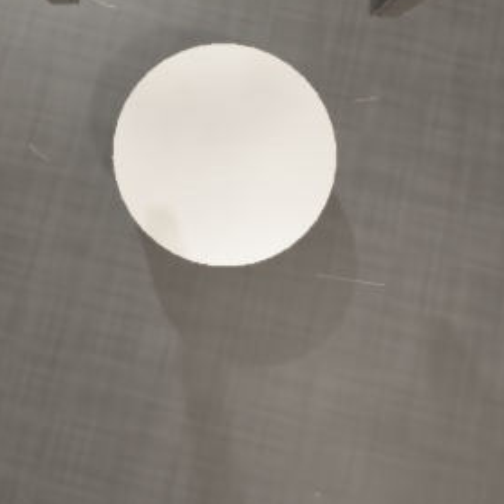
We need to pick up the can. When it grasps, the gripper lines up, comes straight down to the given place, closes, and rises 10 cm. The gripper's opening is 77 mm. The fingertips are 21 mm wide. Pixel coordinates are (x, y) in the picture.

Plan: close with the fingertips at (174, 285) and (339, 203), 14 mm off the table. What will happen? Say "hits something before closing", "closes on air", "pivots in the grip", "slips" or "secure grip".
slips
